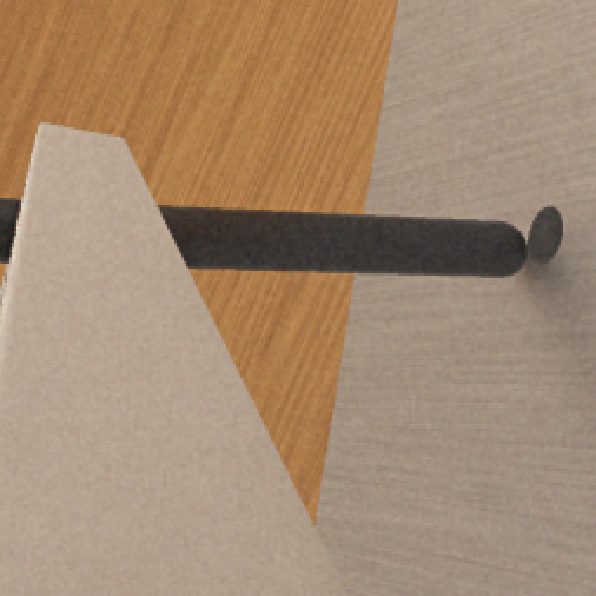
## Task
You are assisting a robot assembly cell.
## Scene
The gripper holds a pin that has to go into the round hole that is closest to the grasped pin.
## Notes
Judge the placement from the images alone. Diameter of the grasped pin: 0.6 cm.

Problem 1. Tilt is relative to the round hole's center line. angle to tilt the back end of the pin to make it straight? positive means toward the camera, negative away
-8°
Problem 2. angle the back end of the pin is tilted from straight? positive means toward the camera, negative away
+8°
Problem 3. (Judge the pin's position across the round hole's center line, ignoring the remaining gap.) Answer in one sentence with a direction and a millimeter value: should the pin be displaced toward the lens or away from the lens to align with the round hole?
It should be displaced 3 mm toward the lens.
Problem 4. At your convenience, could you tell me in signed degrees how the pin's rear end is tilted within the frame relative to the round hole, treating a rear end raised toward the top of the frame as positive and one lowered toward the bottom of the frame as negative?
-12°
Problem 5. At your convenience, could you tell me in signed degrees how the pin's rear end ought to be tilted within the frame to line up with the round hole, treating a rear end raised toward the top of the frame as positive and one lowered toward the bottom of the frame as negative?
+12°
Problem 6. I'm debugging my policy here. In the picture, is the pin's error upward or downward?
Downward
